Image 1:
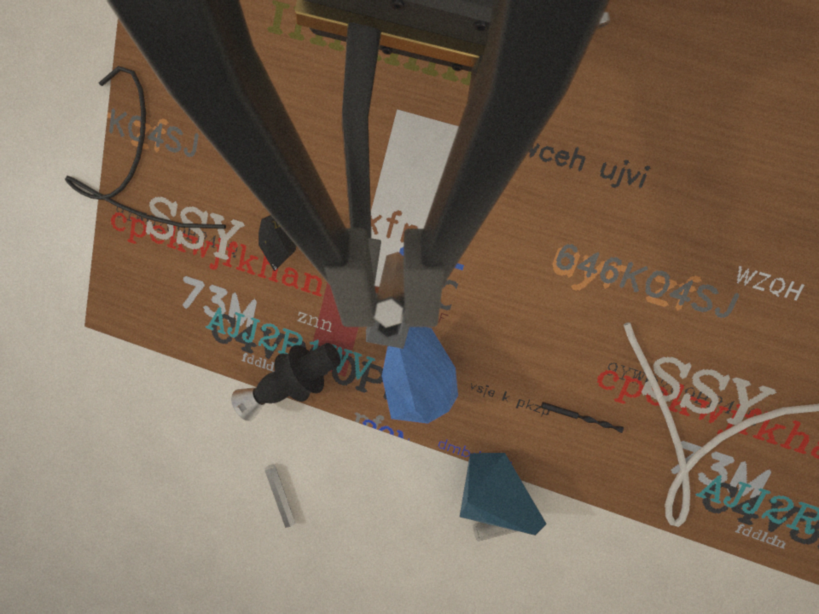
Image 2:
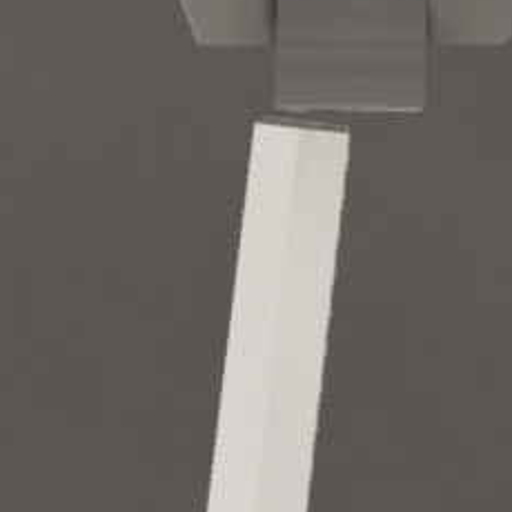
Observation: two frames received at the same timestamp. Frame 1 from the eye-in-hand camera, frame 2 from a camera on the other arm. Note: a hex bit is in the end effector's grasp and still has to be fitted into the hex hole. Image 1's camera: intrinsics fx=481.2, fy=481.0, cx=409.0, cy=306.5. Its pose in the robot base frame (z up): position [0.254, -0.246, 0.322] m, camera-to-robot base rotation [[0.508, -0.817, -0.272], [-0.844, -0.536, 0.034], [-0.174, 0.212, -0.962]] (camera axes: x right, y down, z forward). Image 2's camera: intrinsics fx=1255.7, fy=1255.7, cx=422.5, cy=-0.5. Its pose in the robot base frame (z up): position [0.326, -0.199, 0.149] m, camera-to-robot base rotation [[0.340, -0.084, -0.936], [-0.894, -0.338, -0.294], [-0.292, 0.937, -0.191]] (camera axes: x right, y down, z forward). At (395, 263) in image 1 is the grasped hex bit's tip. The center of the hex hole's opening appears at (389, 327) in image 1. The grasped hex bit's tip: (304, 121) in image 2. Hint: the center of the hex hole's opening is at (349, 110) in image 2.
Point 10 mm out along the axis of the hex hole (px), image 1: (390, 337)
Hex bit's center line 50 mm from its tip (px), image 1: (389, 309)
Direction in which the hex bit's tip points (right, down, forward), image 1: [0.01, -0.35, 0.94]
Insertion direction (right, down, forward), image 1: [-0.08, -0.36, 0.93]
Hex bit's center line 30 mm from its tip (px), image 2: (264, 459)
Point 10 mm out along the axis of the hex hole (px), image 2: (347, 200)
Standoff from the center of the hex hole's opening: 1.3 mm
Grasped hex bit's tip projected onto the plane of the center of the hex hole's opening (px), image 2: (305, 107)
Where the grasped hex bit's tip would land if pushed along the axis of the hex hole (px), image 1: (395, 262)
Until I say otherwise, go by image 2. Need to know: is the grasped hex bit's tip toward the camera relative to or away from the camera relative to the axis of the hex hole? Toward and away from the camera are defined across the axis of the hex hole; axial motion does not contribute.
Toward
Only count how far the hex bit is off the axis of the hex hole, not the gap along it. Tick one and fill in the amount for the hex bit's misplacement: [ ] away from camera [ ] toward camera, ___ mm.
Toward camera, 27.0 mm
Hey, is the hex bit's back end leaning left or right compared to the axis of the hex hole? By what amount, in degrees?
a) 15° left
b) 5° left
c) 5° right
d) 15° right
b
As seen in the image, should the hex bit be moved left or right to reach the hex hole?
Right
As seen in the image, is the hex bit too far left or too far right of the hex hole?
Too far left
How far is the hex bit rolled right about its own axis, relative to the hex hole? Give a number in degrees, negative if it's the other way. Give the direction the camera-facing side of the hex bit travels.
-3
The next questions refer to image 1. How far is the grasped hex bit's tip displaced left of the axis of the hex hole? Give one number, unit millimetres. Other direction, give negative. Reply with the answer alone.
-6.1
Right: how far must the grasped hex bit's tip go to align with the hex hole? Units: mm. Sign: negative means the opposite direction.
-6.1
